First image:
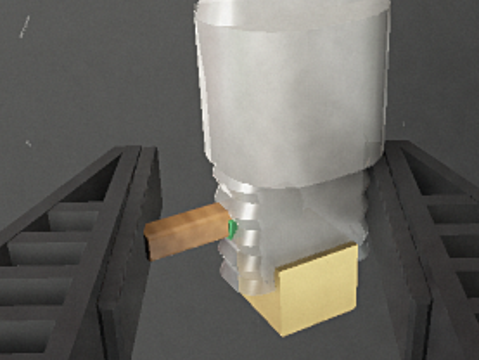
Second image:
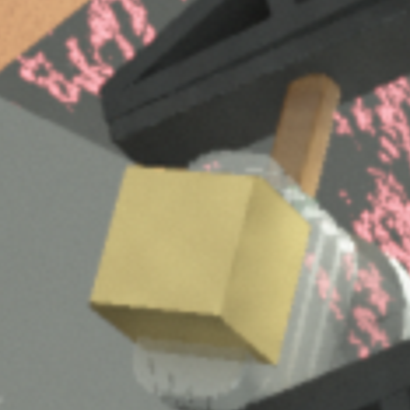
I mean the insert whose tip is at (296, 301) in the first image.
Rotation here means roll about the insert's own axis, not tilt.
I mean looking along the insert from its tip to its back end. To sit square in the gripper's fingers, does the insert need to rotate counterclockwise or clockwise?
Counterclockwise

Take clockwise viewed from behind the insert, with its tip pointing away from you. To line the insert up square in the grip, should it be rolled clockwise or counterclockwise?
Clockwise

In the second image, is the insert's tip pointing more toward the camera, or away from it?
Toward

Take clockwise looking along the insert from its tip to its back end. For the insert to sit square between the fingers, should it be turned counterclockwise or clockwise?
Counterclockwise

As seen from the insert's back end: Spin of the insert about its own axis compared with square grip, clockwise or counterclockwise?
Counterclockwise
